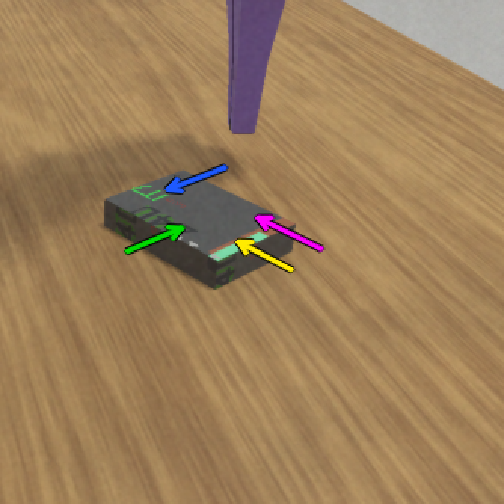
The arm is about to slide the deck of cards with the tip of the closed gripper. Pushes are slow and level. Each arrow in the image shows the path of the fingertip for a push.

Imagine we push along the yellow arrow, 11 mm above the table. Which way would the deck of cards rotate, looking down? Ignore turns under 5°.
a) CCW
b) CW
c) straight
c
